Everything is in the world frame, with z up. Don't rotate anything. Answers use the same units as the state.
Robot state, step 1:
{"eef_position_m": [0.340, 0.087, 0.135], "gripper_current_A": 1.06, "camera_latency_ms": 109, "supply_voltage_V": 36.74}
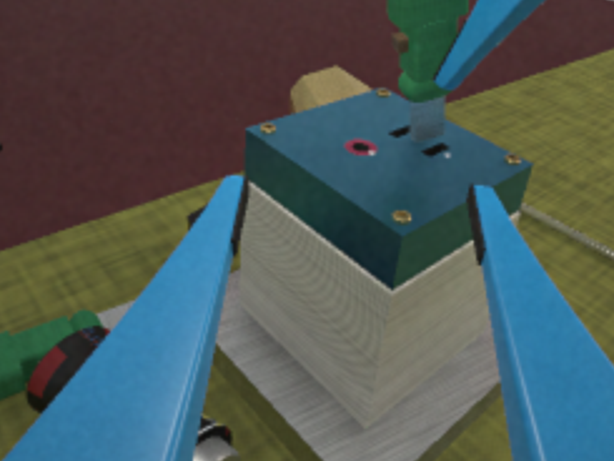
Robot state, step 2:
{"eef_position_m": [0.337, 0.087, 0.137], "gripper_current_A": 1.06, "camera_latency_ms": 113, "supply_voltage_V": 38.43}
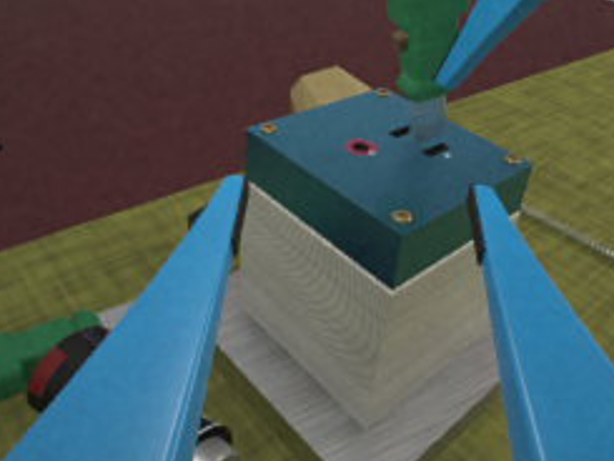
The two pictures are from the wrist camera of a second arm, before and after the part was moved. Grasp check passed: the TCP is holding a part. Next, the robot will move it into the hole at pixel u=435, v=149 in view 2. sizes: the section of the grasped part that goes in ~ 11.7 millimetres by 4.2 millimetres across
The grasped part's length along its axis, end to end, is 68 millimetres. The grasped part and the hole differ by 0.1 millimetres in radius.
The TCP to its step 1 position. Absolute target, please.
[0.340, 0.087, 0.135]
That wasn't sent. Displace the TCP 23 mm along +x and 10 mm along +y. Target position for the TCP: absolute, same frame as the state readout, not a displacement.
[0.360, 0.097, 0.137]
